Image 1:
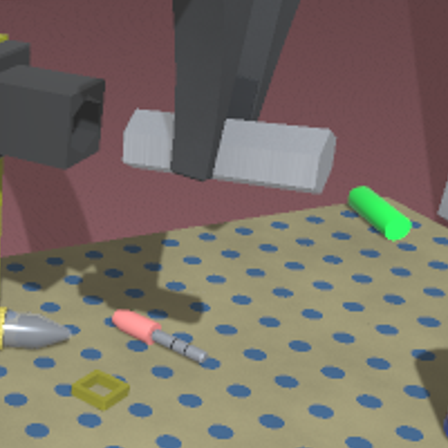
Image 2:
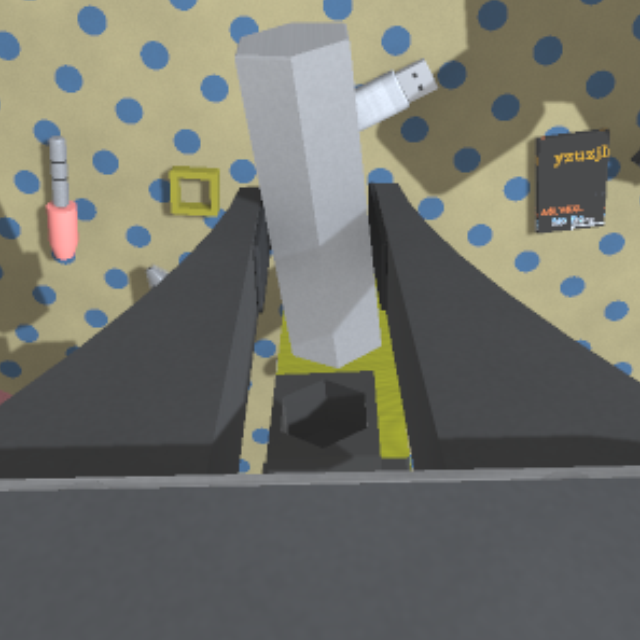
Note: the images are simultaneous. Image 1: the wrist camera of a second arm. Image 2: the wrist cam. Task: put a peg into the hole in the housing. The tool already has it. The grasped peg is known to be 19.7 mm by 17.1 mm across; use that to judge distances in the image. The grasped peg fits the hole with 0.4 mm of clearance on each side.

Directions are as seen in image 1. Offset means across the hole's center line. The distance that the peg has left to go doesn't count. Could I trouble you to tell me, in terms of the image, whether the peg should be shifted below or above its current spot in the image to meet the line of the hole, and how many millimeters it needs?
Above, 1.2 mm
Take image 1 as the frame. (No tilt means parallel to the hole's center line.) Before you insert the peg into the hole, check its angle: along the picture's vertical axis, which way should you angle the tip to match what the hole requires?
Up
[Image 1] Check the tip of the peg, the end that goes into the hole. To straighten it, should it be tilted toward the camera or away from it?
Away from it
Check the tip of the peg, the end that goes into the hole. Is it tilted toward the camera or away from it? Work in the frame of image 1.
Toward the camera
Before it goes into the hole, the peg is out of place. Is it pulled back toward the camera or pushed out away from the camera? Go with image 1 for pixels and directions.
Pulled back
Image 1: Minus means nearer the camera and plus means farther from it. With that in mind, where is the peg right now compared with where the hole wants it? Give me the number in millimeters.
-3.6 mm
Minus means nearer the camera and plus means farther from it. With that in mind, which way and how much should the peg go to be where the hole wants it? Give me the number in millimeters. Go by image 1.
+3.6 mm
